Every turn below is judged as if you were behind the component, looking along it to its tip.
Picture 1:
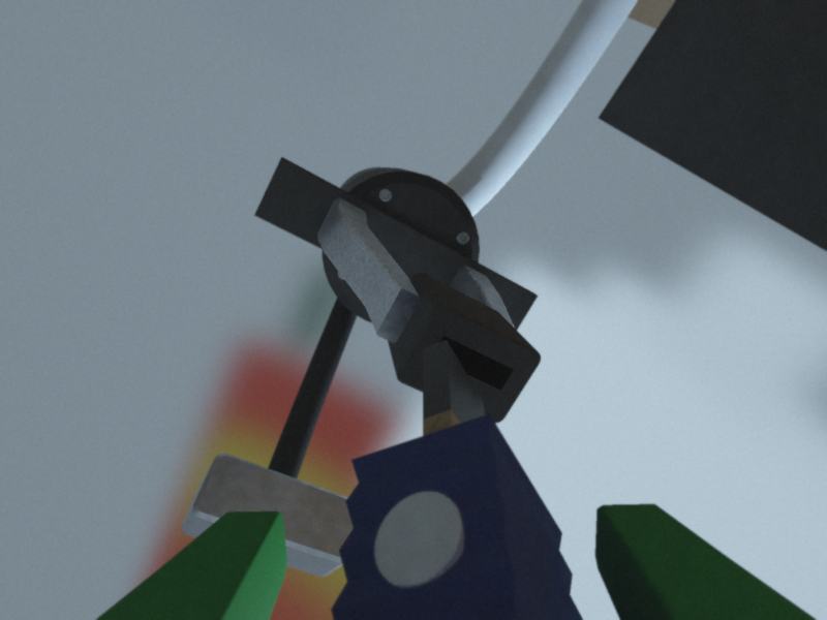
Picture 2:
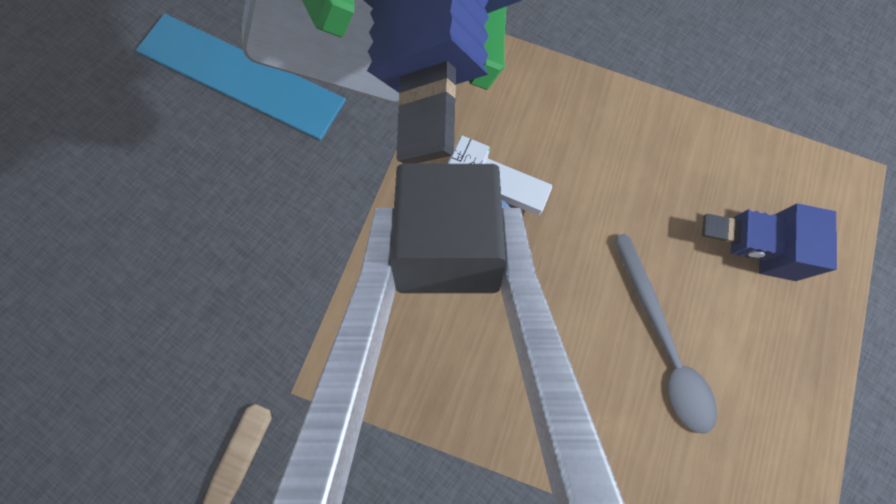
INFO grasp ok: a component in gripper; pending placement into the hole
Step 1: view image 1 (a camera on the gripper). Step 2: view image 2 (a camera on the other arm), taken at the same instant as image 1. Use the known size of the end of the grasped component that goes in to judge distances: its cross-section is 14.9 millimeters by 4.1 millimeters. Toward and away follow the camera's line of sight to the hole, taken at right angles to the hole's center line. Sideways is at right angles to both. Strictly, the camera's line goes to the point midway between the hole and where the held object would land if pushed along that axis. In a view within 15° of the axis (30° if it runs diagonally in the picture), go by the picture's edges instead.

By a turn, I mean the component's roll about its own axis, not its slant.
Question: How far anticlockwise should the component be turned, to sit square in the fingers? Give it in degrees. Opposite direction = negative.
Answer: -24

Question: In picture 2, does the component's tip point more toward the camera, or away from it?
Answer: Toward

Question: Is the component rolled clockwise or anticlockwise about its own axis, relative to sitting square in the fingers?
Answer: Anticlockwise
